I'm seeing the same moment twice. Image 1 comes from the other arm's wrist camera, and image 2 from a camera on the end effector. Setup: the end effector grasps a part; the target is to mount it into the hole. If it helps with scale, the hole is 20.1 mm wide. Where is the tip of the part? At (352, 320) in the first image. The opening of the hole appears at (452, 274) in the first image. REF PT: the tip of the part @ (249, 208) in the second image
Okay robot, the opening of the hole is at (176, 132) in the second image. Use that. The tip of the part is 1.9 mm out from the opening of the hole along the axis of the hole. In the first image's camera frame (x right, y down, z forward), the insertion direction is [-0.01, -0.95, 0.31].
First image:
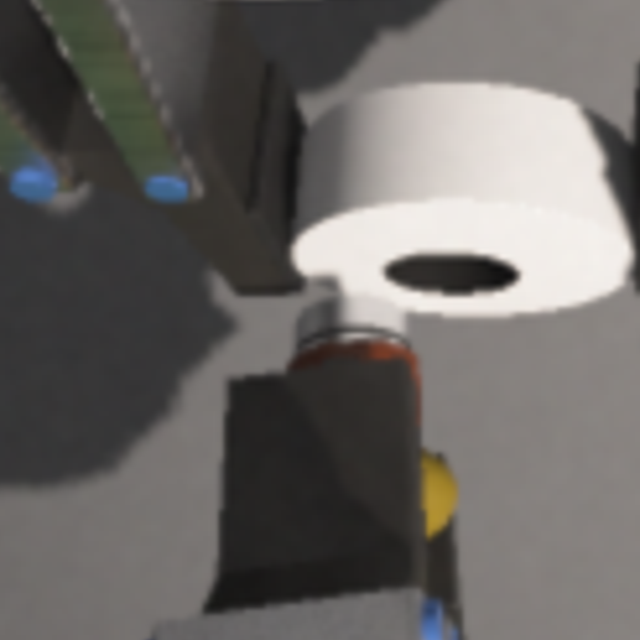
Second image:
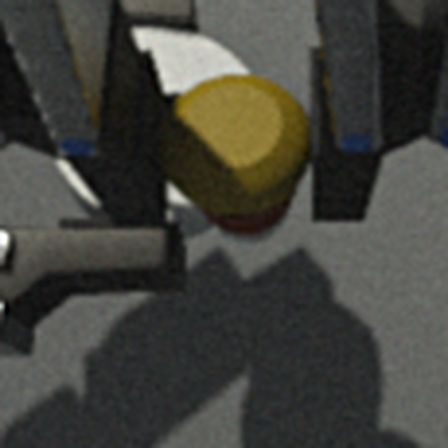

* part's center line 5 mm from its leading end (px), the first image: (353, 348)
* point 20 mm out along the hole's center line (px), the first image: (447, 411)
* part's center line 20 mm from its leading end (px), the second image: (241, 165)
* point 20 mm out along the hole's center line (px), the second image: (177, 94)
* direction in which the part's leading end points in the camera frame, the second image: [-0.03, 0.43, 0.90]
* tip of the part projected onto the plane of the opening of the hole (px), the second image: (248, 210)
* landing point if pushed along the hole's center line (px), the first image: (352, 308)
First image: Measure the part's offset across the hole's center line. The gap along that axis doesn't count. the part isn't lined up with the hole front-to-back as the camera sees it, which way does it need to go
forward, toward the camera
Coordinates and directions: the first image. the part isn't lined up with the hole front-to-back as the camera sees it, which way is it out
back, away from the camera
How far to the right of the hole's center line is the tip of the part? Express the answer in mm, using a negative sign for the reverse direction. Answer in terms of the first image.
-14.5
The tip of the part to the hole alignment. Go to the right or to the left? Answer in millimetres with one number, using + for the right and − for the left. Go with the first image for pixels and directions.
+14.5
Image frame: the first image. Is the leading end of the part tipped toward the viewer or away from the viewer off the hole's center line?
away
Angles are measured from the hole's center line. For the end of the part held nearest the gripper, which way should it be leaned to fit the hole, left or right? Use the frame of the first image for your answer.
left
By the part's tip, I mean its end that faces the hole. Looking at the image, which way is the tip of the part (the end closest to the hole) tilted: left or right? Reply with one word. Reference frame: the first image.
left
